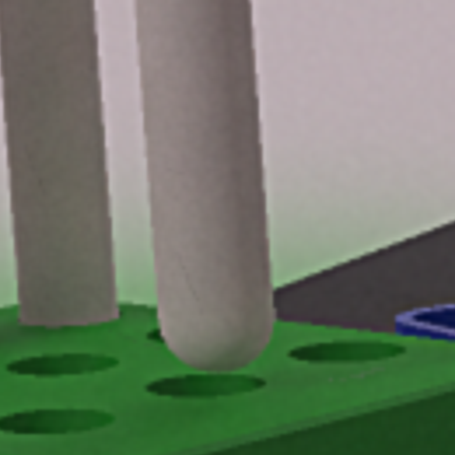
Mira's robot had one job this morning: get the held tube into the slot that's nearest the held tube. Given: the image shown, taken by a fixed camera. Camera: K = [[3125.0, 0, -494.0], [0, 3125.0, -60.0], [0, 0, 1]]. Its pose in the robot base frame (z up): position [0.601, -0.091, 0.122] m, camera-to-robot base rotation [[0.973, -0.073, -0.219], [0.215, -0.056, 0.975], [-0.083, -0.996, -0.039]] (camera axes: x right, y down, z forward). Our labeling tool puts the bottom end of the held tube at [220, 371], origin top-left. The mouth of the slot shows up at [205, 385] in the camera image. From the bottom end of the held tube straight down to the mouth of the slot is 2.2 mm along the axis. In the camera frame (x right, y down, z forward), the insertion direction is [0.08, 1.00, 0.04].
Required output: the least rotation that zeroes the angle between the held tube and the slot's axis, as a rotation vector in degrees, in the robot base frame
[0, 0, 0]
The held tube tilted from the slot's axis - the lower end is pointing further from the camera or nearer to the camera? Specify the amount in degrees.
0°
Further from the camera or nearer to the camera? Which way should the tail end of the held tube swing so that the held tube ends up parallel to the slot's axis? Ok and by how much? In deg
0°
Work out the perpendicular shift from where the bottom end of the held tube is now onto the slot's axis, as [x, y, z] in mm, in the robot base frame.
[-1.7, 4.1, 0.0]
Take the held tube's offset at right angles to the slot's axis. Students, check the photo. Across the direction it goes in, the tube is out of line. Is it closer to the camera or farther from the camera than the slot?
Closer
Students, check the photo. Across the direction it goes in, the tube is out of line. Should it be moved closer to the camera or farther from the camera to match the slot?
Farther
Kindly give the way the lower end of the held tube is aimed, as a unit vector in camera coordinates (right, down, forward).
[0.08, 1.00, 0.04]
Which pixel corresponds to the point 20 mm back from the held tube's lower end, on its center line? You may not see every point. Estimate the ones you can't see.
[206, 184]
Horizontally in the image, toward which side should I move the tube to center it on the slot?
The left.
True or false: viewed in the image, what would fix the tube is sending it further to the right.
False
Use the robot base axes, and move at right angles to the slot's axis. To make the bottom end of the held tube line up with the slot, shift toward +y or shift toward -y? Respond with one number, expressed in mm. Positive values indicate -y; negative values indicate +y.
-4.1
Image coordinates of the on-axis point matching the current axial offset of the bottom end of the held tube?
[203, 364]
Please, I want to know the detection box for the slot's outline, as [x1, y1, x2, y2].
[145, 373, 265, 397]
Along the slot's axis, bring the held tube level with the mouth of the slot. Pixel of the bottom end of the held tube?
[221, 392]
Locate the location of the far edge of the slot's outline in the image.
[204, 374]
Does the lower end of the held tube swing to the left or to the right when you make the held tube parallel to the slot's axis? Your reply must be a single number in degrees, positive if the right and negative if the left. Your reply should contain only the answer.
0
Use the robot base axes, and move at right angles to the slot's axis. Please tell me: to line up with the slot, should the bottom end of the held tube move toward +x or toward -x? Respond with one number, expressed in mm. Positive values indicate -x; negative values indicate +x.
+1.7
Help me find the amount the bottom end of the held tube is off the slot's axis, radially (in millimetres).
4.5
